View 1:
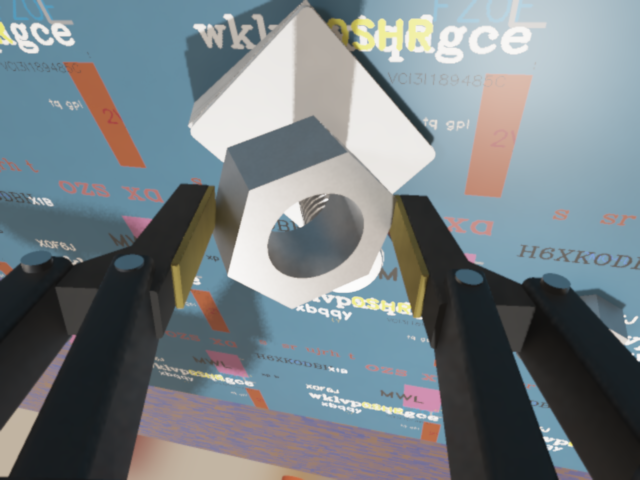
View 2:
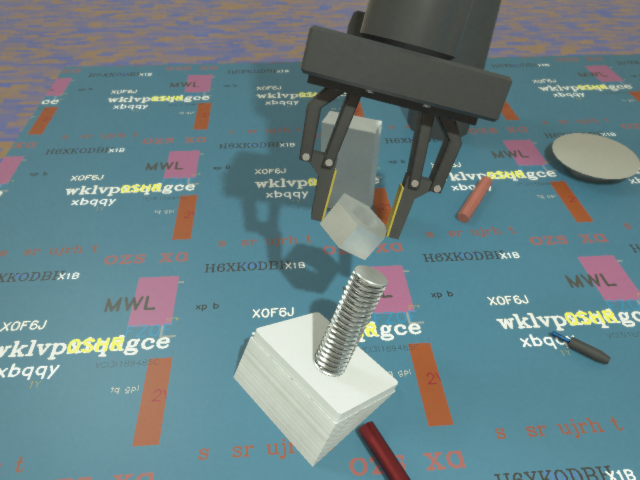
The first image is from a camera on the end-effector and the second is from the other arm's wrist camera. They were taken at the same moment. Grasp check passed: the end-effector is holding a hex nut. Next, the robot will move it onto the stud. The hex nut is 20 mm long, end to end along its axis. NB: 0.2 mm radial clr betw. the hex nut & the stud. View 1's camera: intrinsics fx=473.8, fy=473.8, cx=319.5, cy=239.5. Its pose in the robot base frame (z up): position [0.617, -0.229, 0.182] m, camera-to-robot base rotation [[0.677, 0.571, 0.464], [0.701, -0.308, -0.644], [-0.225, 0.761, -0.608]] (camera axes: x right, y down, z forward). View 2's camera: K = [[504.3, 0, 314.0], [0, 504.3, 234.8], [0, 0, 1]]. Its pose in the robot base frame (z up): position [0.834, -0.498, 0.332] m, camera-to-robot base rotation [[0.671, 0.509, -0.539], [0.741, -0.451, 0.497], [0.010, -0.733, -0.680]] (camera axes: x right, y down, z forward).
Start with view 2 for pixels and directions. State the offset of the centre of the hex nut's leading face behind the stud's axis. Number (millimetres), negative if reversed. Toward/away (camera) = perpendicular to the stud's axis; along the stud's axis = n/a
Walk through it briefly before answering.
View 2: leading end at [345, 236], stud at [371, 274]
View 1: leading end at [288, 193], stud at [347, 265]
Let g be the gap along the axis, d the offset away from view 2's camera, and s the offset to the right in view 2
s ≈ -26.1 mm
In view 2 it looks 15.4 mm out along the axis: 0.92 g + 0.4 d + 0.02 s = 15.4
In view 1 it looks -22.5 mm out along the axis: 0.6 g - 0.67 d + 0.43 s = -22.5
Solving: g = 7.2 mm, d = 23.3 mm
Answer: 23.3
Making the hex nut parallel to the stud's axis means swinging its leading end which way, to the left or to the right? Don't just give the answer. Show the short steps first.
Leading end at [345, 236]
20 mm back along its center line: [363, 215]
If it were straight, that would be at [356, 211]
The difference has a component of 8.2 px to the right
At about 1.5 px/mm, that's 8.2 / 1.5 = 5.5 mm
Its tail end leans asin(5.5 / 20) = 16° that way, so its leading end points to the left
Answer: Right
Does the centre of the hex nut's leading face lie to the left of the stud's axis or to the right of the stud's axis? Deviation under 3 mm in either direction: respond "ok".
Left
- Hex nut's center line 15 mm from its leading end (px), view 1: [309, 225]
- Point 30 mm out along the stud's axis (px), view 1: [367, 331]
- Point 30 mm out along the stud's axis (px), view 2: [390, 234]
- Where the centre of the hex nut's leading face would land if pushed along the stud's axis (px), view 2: [341, 245]
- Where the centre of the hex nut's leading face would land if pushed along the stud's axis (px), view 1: [287, 182]
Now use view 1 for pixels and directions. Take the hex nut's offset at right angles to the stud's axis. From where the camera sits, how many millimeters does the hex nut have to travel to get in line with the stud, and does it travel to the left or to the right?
11.7 mm, to the right
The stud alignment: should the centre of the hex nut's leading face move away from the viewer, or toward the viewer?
Away
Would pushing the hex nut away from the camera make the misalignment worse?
No
